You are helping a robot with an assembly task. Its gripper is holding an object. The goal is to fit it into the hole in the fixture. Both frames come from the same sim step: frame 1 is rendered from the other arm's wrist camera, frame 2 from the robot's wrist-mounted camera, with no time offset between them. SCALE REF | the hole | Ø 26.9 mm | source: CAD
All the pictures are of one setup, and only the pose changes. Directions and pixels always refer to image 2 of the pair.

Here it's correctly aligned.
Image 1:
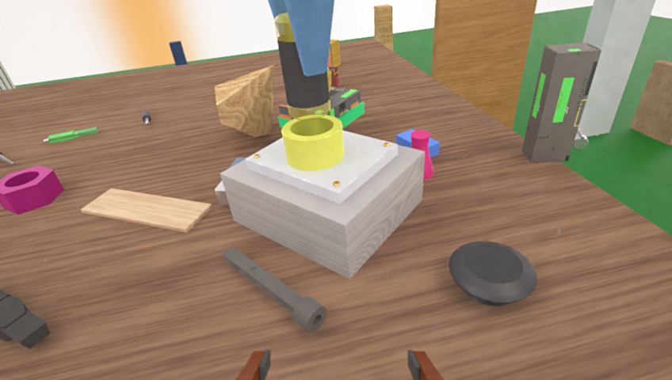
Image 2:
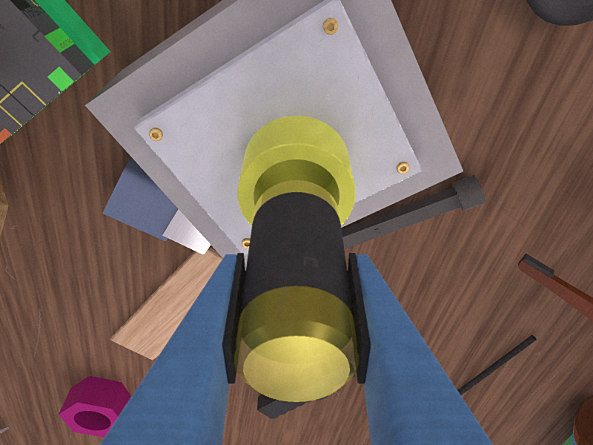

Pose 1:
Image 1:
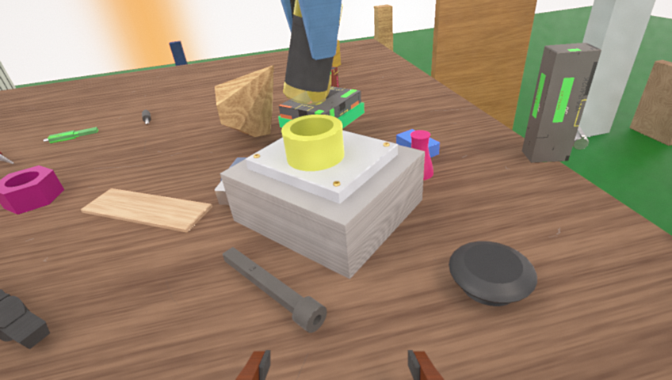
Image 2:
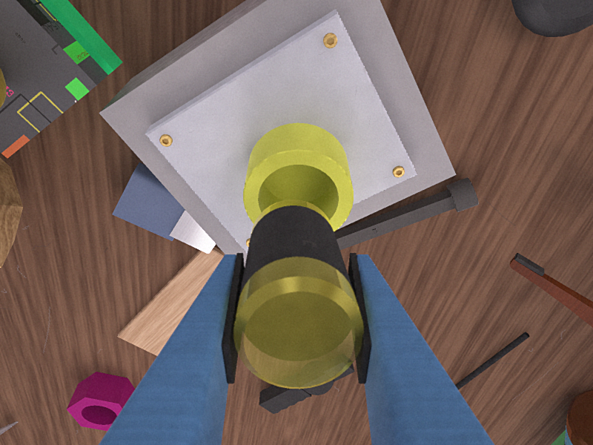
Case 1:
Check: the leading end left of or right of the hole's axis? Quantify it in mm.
1.9 mm left
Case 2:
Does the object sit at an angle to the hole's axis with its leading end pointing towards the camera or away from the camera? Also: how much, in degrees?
16.7° away
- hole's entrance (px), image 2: (298, 200)
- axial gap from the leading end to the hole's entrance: 17.4 mm
